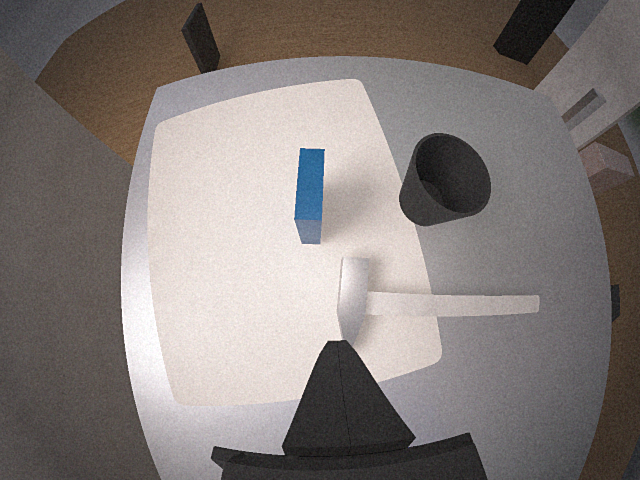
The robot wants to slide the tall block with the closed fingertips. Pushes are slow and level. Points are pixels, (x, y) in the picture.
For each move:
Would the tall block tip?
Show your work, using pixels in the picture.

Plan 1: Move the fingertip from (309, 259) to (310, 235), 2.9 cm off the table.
Center of mass: (311, 202)
The push is 2.9 cm up, and the edge of the base is 3.1 cm past the center of mass.
Tipping takes table friction over about 1.1, and most tables have less.
Answer: No
